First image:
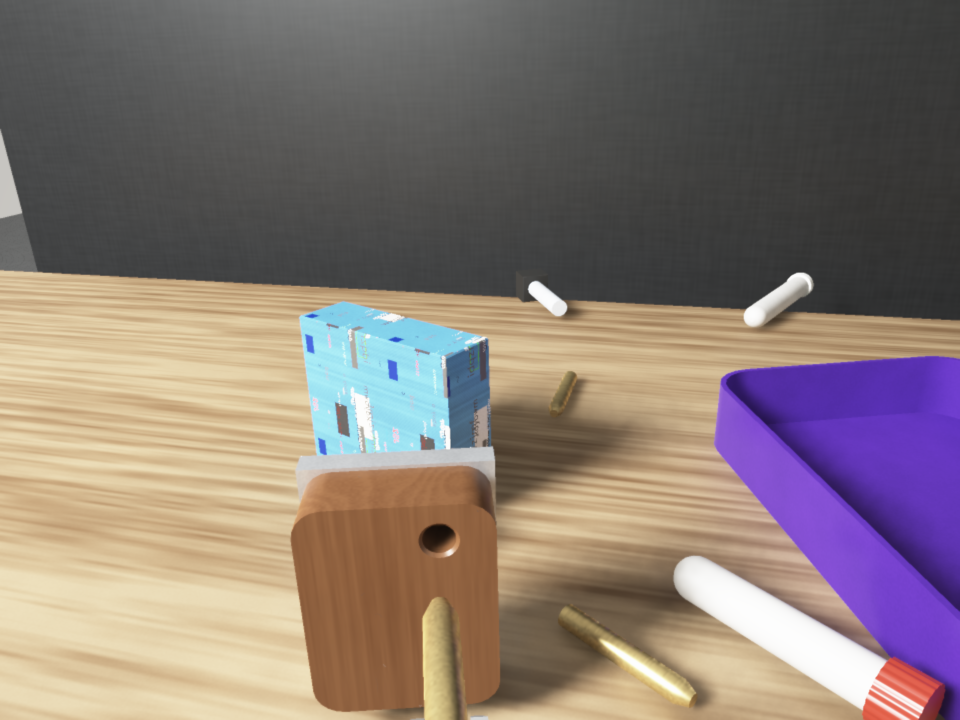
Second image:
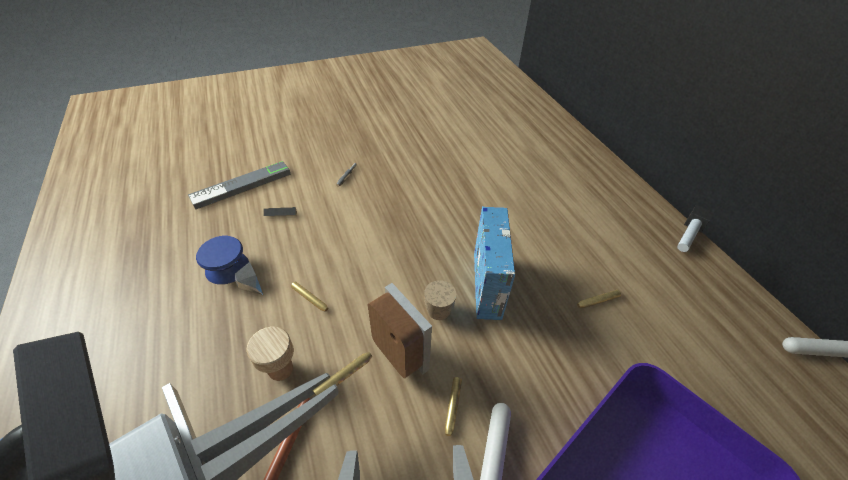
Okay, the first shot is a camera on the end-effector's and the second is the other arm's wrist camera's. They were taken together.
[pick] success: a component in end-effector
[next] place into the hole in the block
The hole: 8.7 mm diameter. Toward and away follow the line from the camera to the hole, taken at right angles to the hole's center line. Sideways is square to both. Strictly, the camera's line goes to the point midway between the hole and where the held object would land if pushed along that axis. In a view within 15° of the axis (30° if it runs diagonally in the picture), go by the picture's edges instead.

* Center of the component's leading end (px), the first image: [439, 604]
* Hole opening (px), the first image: [439, 540]
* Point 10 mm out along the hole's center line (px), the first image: [439, 566]
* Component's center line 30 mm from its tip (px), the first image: [445, 716]
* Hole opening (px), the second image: [393, 337]
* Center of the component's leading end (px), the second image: [370, 354]
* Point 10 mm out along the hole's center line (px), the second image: [383, 344]
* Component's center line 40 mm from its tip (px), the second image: [326, 387]
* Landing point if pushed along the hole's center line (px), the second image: [393, 338]
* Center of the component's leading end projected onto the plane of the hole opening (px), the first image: [439, 544]
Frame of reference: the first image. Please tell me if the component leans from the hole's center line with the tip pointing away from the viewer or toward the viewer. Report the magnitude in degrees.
Toward, 0.4°
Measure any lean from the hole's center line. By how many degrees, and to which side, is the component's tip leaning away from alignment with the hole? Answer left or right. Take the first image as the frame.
2.0 degrees, left
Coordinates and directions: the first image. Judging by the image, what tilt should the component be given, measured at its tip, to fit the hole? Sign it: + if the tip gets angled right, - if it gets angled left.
2.0°
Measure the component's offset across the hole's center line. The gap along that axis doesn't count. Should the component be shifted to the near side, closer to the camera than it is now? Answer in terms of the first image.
Yes
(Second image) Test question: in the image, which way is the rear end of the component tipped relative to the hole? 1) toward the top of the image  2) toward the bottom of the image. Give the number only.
2
